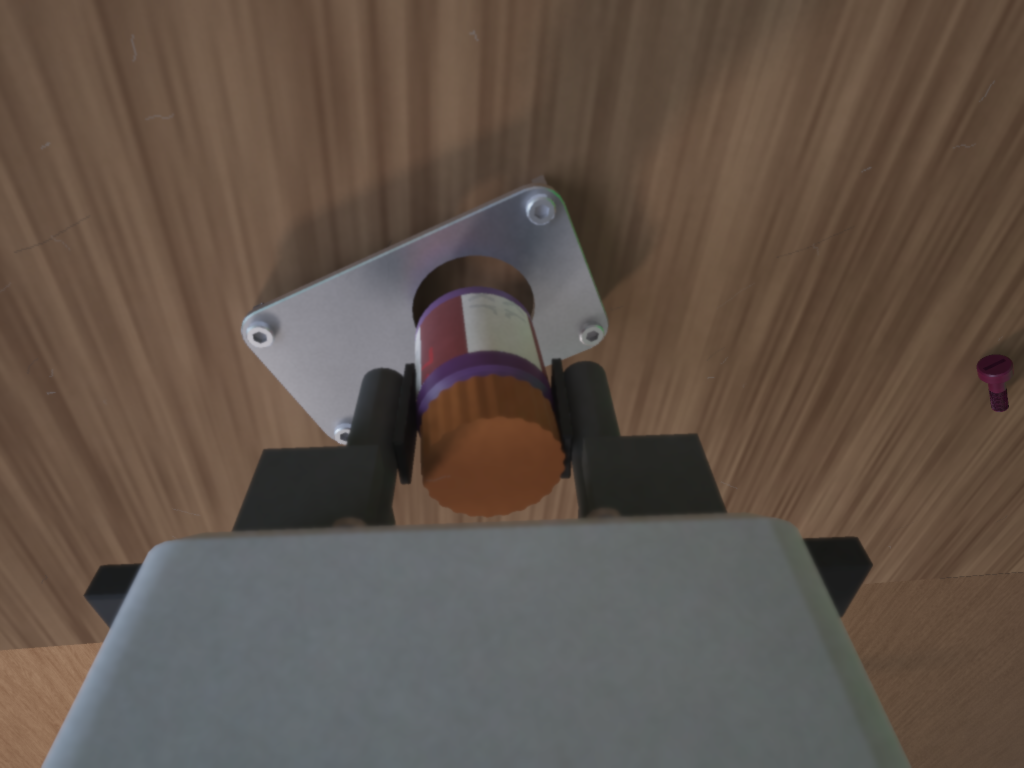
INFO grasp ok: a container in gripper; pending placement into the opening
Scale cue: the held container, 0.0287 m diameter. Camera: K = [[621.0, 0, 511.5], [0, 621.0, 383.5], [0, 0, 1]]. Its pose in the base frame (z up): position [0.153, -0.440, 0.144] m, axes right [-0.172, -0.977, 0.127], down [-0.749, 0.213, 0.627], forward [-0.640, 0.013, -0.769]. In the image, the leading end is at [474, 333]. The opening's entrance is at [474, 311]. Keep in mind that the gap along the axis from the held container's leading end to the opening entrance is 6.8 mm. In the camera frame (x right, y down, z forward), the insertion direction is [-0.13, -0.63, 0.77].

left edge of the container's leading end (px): [424, 340]
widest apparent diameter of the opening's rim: 123 px
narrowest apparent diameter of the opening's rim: 104 px
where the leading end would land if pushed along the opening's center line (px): [472, 318]
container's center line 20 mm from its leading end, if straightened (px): [482, 384]
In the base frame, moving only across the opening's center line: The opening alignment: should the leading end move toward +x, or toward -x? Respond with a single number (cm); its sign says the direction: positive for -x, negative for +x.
-0.2
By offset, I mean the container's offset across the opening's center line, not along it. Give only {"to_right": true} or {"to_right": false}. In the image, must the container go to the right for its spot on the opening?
{"to_right": true}
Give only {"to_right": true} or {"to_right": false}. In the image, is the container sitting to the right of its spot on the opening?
{"to_right": false}
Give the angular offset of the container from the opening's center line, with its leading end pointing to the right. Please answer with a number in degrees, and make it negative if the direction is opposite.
0.0
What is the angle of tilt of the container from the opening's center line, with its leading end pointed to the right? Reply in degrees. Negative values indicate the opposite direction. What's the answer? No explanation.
0.0
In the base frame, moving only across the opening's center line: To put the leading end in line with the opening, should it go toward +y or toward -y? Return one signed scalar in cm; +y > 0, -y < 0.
-0.1
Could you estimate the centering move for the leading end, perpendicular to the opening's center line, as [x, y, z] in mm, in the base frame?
[2.1, -0.9, 0.0]
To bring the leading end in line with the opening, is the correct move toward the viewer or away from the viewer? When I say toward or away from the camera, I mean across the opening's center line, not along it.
toward
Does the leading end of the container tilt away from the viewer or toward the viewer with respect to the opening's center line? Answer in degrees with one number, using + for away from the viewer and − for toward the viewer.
0.1
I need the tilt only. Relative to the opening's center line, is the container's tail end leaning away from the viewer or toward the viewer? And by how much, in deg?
0.1 degrees toward
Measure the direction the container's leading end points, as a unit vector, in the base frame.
[0.00, 0.00, -1.00]
